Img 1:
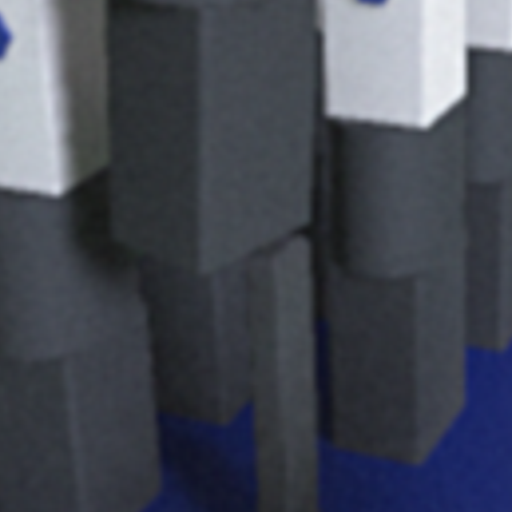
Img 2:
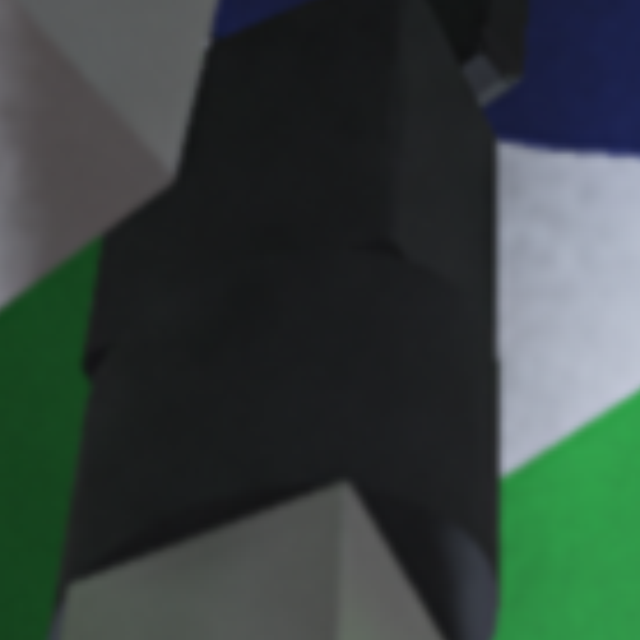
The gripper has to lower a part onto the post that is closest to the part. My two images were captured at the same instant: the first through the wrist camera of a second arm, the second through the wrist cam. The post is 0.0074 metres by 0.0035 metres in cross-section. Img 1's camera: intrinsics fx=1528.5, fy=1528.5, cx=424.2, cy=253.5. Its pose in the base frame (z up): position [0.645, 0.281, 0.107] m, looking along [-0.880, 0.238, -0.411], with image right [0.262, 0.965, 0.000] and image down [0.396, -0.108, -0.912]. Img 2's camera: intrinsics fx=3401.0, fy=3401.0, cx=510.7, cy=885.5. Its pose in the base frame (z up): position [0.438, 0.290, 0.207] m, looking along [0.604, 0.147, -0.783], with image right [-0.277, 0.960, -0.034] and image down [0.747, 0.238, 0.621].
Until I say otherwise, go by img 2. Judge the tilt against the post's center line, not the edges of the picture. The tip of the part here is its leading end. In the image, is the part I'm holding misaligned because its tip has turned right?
No

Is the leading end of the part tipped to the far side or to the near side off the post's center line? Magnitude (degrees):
Near side, 4°

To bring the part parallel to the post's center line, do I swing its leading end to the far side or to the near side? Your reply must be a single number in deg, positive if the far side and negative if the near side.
+4

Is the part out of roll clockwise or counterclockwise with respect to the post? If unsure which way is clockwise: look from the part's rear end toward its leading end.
Clockwise

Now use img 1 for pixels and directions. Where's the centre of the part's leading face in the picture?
(212, 231)

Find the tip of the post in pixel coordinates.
(277, 245)

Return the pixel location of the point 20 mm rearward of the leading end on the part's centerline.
(213, 25)

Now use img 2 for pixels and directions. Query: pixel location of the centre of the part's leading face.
(314, 113)

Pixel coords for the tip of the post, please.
(447, 97)

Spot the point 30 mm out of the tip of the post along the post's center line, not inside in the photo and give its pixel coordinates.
(413, 400)

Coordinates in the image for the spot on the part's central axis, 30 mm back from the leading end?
(285, 469)

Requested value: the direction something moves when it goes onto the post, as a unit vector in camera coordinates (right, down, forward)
[0.03, -0.62, 0.78]

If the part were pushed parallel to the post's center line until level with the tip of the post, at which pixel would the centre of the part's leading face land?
(319, 88)

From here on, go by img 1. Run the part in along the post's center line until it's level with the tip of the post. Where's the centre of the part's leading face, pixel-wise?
(213, 258)

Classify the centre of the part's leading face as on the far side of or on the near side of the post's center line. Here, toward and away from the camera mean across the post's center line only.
Near side
